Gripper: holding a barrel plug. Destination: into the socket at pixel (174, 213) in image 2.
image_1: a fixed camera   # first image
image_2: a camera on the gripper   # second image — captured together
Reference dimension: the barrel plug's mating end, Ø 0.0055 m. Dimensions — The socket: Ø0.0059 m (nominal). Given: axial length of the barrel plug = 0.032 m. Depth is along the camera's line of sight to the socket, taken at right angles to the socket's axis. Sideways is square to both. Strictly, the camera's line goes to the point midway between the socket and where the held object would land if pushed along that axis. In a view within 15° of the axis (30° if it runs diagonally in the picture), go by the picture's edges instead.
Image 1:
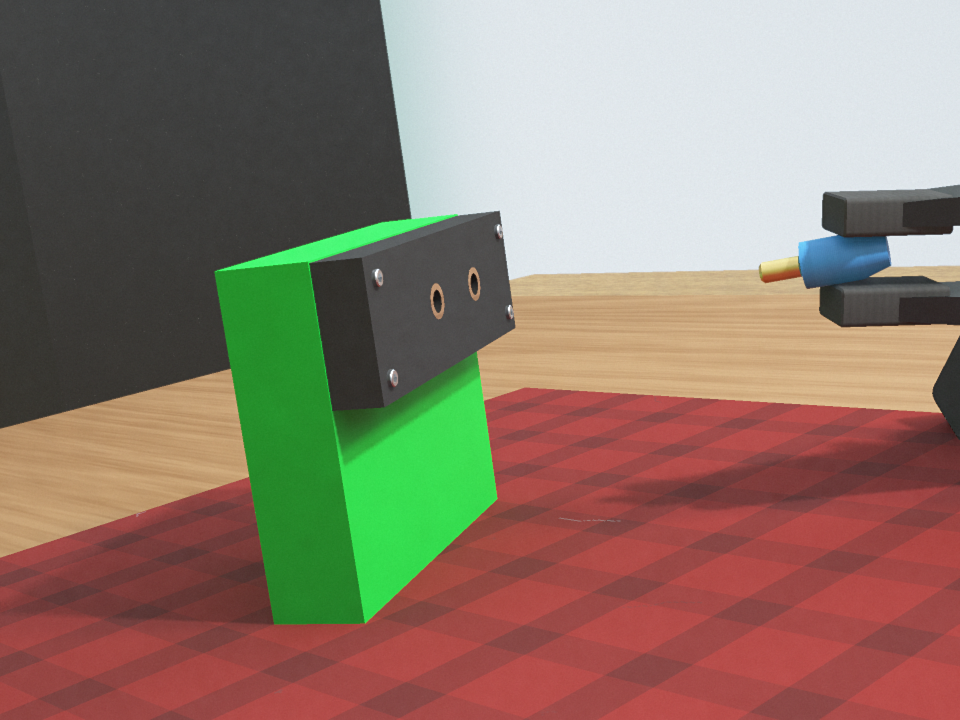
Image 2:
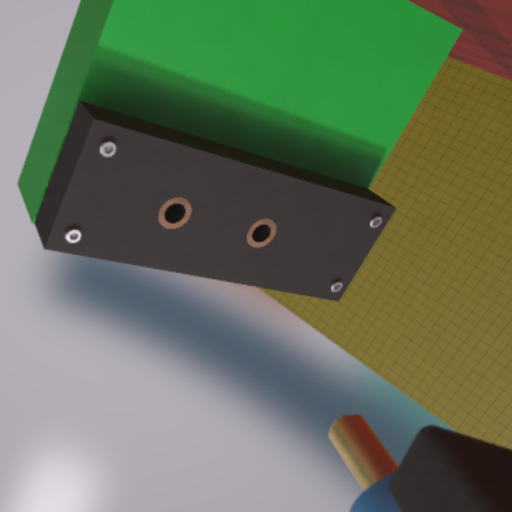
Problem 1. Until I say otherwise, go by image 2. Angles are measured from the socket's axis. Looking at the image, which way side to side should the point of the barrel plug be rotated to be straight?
Left
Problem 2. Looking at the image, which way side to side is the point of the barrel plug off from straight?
Right
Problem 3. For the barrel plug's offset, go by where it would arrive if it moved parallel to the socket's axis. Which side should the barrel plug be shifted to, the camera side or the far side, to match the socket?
The far side, 10.0 mm.
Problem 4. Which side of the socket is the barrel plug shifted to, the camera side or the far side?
The camera side, 10.0 mm.
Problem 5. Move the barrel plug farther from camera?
Yes
